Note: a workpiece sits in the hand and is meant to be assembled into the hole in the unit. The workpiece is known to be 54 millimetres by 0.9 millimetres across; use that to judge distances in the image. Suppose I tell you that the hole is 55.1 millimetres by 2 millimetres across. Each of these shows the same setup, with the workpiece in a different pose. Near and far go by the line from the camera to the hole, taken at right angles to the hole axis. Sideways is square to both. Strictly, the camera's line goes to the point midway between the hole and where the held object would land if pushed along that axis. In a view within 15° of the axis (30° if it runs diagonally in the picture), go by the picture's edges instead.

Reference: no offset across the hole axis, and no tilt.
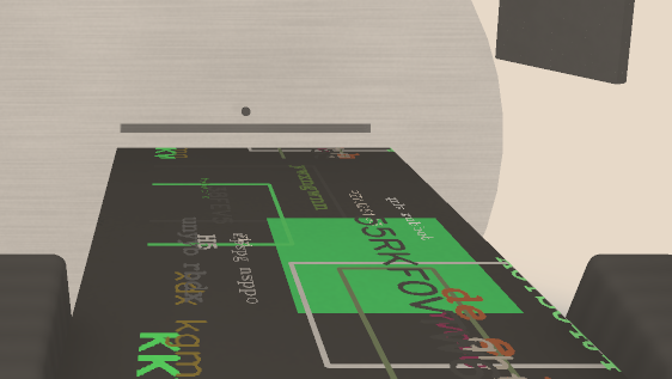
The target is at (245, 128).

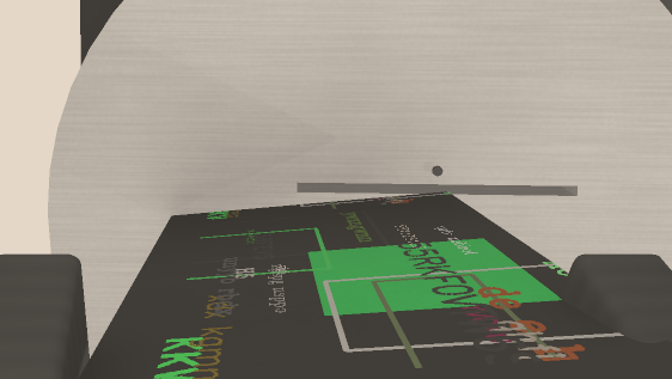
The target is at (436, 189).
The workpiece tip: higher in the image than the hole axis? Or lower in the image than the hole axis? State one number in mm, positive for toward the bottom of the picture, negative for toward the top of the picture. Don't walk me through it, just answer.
2.9
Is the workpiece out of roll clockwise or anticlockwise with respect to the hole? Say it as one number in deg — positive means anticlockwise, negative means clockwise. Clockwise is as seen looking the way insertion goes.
7
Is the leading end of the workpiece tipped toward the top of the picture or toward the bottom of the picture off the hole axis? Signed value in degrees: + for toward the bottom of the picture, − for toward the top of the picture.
8
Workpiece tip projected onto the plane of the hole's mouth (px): (304, 201)

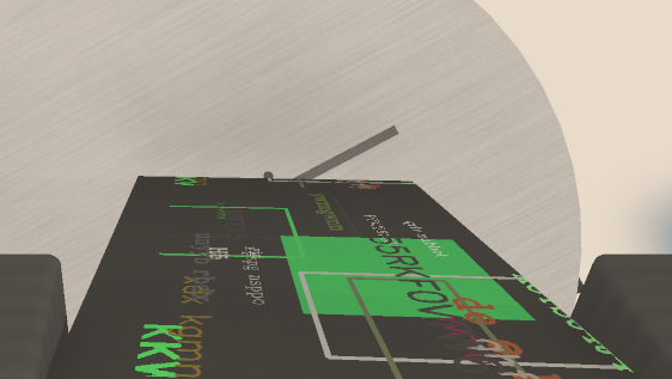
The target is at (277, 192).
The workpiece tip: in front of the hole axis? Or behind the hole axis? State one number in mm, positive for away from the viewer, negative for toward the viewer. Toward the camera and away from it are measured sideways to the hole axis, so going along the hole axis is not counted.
-4.1
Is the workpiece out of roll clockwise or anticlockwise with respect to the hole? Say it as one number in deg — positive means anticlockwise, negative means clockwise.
-29
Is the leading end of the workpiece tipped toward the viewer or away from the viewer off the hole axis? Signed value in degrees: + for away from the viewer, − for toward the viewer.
0
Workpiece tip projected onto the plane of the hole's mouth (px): (271, 173)

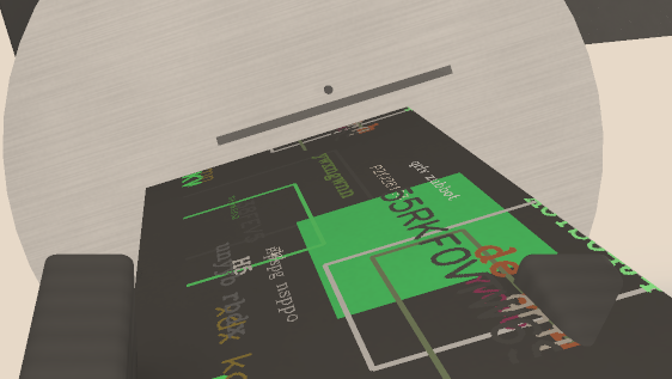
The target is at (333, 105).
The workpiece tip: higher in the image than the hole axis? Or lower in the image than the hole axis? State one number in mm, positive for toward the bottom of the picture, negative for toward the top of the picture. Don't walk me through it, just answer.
6.6
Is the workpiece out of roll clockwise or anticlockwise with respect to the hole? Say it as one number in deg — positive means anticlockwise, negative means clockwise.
0
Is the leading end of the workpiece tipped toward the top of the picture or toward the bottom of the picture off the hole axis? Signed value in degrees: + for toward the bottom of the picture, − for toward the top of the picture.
-9
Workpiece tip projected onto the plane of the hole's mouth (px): (266, 134)

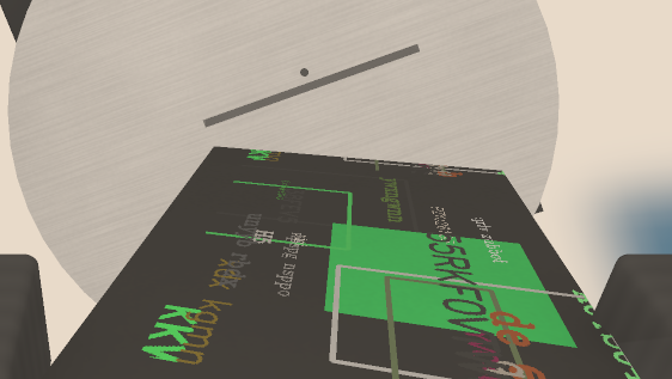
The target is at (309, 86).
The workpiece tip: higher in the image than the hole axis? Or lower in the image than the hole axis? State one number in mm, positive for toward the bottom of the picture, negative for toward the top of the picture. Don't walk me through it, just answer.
6.9
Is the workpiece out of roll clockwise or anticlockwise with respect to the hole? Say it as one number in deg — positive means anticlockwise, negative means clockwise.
-21
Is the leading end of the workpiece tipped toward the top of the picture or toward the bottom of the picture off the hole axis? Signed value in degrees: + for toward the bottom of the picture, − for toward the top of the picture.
1
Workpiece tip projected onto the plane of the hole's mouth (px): (321, 113)

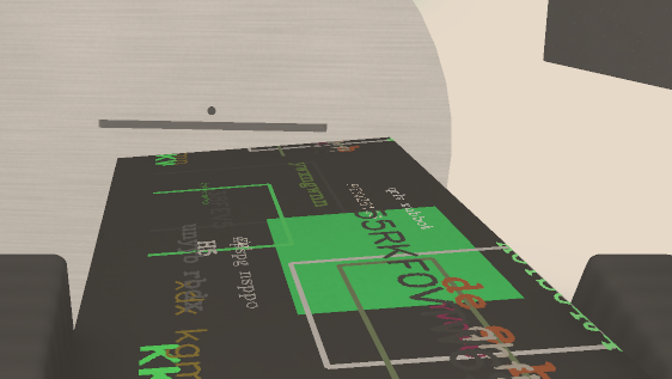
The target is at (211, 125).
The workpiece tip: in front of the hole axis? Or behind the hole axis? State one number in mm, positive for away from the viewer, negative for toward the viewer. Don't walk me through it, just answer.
-3.1
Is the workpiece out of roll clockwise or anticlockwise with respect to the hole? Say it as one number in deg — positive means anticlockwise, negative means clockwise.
5
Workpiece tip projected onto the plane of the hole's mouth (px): (247, 111)

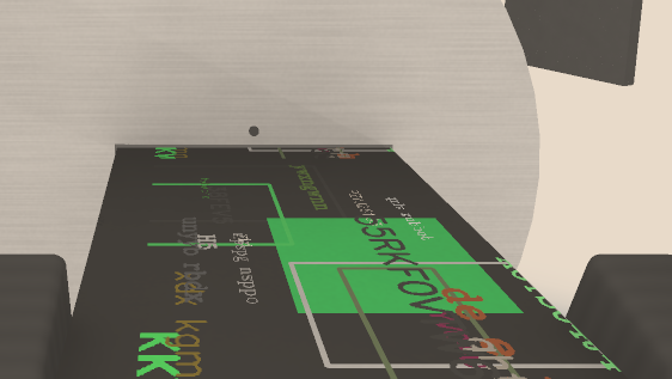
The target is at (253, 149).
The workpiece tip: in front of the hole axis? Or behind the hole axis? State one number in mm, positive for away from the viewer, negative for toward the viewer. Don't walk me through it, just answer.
-0.1
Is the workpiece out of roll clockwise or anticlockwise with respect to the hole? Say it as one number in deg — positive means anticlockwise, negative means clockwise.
0
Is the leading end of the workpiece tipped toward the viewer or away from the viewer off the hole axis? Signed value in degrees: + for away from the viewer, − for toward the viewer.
0
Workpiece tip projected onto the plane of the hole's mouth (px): (253, 149)
